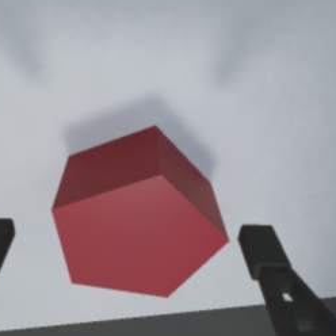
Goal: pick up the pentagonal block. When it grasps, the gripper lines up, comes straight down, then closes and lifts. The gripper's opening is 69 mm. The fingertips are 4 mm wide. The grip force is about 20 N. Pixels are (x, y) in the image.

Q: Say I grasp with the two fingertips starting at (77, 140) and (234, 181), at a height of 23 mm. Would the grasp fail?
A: Yes.
